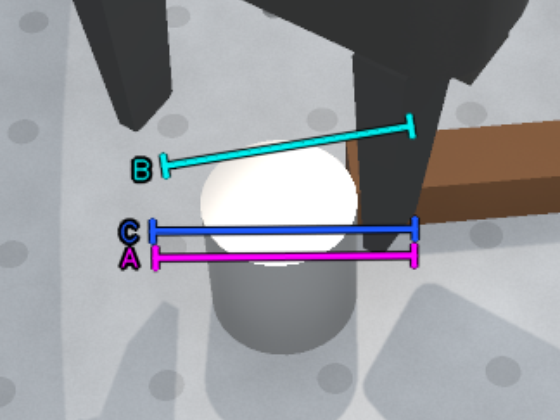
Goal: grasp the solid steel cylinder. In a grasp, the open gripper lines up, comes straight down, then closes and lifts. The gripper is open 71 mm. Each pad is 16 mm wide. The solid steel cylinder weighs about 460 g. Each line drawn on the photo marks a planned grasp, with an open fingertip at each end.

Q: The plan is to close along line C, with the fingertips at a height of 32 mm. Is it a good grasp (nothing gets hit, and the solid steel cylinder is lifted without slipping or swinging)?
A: Yes
